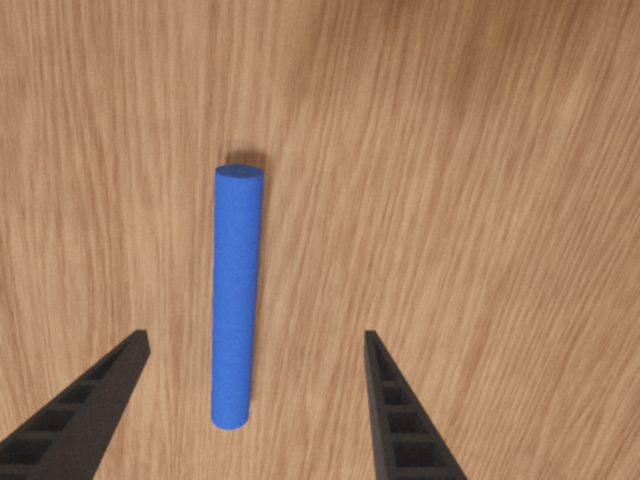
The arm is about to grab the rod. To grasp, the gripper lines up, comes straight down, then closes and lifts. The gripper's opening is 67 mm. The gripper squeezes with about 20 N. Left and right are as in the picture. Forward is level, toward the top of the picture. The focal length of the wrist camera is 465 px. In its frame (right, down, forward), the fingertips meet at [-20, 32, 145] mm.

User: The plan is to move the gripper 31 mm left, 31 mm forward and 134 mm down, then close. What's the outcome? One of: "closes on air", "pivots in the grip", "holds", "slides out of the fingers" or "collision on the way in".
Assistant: closes on air
